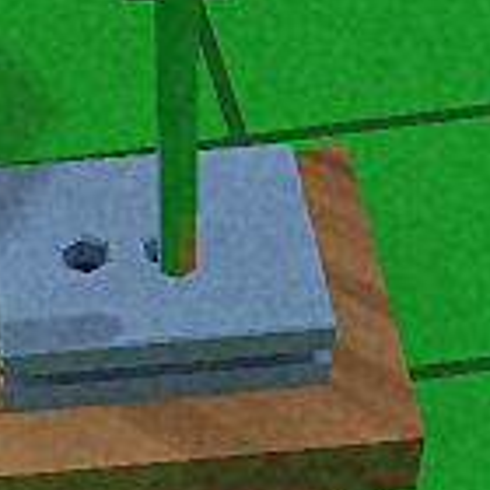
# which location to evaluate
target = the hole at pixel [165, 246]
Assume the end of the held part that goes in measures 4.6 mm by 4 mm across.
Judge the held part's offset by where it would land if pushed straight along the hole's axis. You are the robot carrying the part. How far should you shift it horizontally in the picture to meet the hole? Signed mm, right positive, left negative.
-1 mm

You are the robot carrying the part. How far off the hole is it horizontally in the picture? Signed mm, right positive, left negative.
+1 mm

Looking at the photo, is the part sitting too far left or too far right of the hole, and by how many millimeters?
Too far right, 1 mm

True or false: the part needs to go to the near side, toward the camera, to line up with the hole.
False

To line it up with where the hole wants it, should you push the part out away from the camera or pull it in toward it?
Push out

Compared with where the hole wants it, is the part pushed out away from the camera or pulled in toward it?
Pulled in

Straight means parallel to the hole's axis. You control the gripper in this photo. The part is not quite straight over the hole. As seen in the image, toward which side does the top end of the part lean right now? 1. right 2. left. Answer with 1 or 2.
2

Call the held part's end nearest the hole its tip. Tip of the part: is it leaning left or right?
Right.

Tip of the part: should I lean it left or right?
Left.
